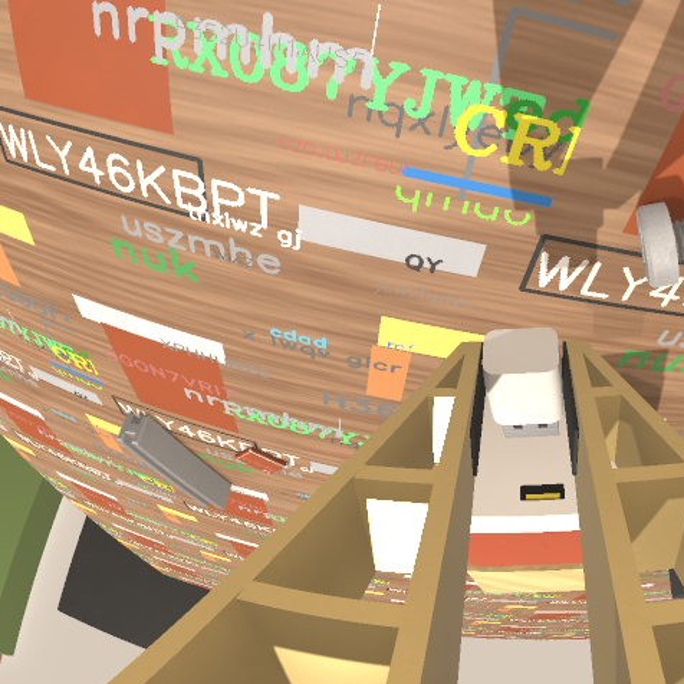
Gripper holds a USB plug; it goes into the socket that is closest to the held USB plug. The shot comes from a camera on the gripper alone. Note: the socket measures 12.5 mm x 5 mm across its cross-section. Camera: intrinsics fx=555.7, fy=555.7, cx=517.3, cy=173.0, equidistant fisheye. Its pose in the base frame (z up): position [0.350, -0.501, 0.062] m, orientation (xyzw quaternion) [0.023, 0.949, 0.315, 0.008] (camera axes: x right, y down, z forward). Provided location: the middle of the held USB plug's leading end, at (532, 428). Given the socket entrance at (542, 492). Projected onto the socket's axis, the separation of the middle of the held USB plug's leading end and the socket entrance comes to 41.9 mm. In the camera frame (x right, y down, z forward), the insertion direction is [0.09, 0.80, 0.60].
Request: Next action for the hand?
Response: It's lined up and straight, so guide it straight in.

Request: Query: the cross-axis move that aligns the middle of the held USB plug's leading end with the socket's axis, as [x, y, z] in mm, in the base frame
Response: [0.0, 0.0, 0.1]

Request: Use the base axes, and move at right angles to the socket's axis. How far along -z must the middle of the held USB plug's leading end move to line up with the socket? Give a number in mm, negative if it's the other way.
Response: 0

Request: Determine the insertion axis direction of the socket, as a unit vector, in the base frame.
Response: [-0.04, 1.00, 0.00]

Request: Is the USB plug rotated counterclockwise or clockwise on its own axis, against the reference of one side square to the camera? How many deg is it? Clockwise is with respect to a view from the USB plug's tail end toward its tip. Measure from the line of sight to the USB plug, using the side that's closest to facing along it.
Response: clockwise, 7°

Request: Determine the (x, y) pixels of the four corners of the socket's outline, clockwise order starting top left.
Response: (520, 485), (564, 483), (564, 499), (520, 501)

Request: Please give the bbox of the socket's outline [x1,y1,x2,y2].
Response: [520, 483, 564, 501]

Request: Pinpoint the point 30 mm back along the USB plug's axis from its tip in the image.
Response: (521, 355)

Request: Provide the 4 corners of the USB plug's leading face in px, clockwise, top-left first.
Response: (505, 421), (558, 418), (559, 436), (504, 438)

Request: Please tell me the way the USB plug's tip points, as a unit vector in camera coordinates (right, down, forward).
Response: [0.08, 0.80, 0.60]

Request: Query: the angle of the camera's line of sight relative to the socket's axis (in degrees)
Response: 20°

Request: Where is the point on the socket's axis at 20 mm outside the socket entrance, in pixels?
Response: (538, 466)

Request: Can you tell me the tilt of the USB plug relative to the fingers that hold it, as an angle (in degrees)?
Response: 65°

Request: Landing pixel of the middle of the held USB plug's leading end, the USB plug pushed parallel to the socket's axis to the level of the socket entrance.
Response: (542, 492)

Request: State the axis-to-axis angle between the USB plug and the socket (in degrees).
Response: 0°
